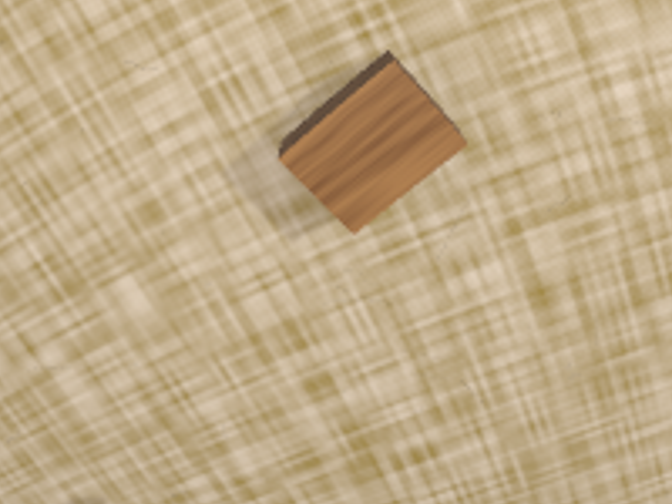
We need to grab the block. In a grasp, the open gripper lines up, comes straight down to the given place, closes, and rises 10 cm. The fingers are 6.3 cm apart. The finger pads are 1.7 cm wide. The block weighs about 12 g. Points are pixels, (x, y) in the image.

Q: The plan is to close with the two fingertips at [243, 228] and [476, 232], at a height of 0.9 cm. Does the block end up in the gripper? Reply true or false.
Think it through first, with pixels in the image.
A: Way in: clear.
The fingers overlap it by 1.0 cm from their tips.
They meet a corner or a slope.
That's too steep for friction to hold.
Answer: false
